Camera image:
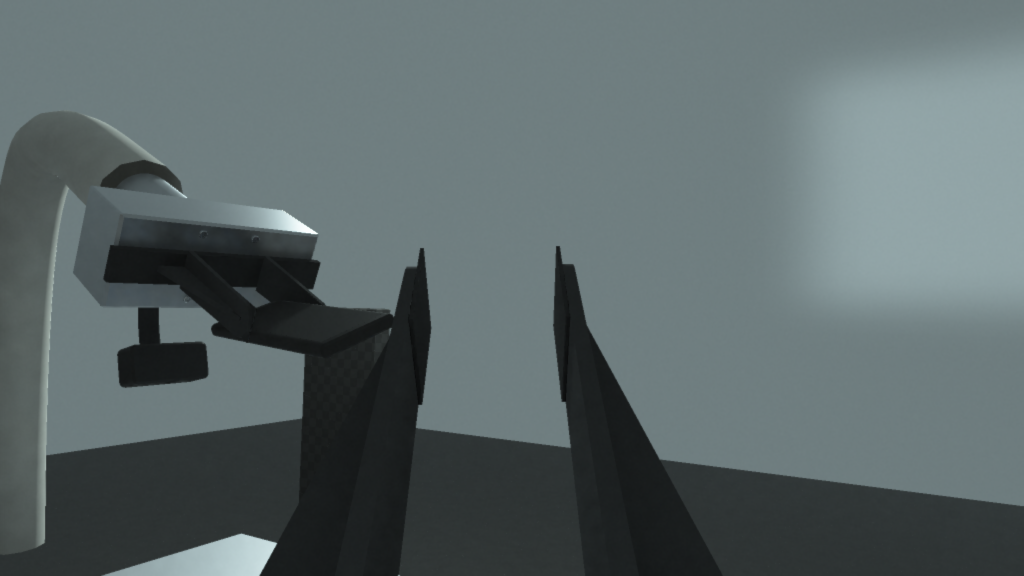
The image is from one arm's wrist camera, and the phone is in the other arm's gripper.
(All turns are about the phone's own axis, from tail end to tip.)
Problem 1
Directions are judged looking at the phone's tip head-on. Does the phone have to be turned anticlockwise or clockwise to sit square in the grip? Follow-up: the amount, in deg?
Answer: 20.2° clockwise
